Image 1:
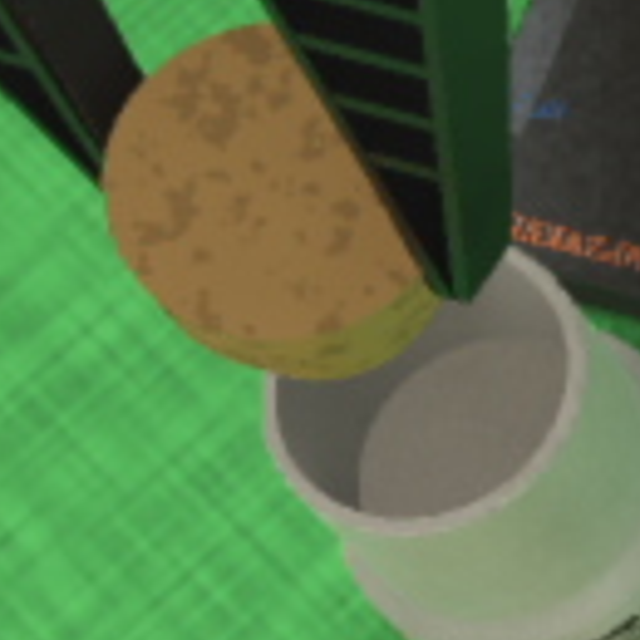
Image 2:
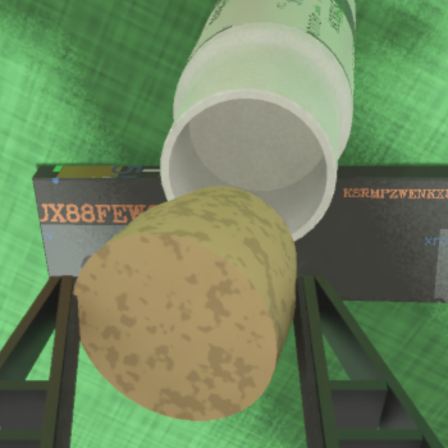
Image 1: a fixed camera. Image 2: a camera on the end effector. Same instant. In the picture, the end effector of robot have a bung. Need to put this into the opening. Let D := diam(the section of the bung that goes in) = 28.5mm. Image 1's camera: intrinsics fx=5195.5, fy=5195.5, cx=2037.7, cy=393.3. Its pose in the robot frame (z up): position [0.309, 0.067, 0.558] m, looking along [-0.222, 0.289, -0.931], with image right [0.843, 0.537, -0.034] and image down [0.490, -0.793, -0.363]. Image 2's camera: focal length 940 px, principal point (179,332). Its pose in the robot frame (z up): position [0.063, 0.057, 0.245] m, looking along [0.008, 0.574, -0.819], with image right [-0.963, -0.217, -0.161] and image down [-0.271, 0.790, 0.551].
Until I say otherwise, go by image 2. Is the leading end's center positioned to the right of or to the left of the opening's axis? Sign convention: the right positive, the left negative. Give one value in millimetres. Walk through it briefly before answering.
Leading end at (228,251), opening at (246,175)
Gap along the axis ≈ 28.9 mm
Pushed straight in, it lands at (246,175)
Its miss has a component of 0.0 px to the left
Scale that way ≈ 5.46 px/mm
Offset = 0.0 / 5.46 = 0.0 mm
=> 0.0
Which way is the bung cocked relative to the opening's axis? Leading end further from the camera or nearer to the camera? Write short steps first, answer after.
Leading end at (228,251)
20 mm back along its center line: (182,316)
If it were straight, that would be at (211,319)
The difference has a component of 4.9 px further from the camera
At about 5.89 px/mm, that's 4.9 / 5.89 = 0.8 mm
Its rear end leans asin(0.8 / 20) = 2° that way, so its leading end points nearer to the camera
=> nearer
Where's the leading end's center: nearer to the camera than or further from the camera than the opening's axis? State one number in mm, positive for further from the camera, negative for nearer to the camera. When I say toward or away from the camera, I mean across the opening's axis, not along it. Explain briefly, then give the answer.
Image 2: leading end at (228,251), opening at (246,175)
Image 1: leading end at (321,266), opening at (421,380)
Let g be the gap along the axis, d the offset away from image 2's camera, and s the offset to the right in image 2
s ≈ 0.0 mm
In image 2 it looks 12.2 mm out along the axis: 0.42 g + 0.91 d = 12.2
In image 1 it looks 0.0 mm across the axis (right is positive): 0.96 d - 0.28 s = 0.0
Solving: g = 29.0 mm, d = 0.0 mm
=> 0.0
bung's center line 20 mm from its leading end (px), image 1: (287,195)
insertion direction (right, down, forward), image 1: [0.03, 0.36, 0.93]
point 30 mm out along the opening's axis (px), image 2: (227,254)
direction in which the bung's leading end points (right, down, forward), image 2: [0.36, -0.52, 0.77]
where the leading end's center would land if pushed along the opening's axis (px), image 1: (421,380)
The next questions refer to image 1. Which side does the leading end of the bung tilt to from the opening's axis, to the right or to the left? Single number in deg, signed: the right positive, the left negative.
-11
